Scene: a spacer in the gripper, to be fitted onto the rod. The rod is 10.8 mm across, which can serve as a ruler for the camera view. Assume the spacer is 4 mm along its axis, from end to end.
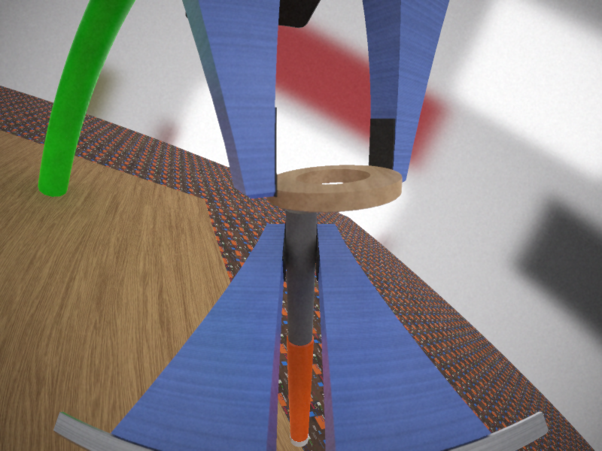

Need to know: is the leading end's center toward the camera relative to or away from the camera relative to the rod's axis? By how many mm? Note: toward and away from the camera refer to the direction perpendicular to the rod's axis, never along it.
Toward, 15.4 mm
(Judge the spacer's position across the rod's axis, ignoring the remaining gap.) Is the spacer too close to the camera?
Yes.
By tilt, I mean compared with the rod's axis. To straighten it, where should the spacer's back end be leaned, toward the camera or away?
It should be leaned away from the camera.
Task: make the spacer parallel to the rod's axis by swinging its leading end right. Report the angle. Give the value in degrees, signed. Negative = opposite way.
-5.1
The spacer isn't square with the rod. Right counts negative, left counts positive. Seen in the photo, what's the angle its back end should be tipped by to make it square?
-5.1°
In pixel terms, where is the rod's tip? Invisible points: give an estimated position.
[301, 209]
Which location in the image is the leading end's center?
[333, 190]
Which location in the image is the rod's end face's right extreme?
[316, 209]
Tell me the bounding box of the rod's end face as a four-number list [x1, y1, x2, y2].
[285, 205, 316, 213]
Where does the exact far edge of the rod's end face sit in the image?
[302, 205]
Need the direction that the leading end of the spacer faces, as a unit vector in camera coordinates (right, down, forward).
[0.08, 0.93, 0.36]
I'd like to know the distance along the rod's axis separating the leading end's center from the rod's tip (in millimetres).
9.9 mm
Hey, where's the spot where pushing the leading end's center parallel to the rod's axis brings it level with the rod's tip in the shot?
[332, 224]
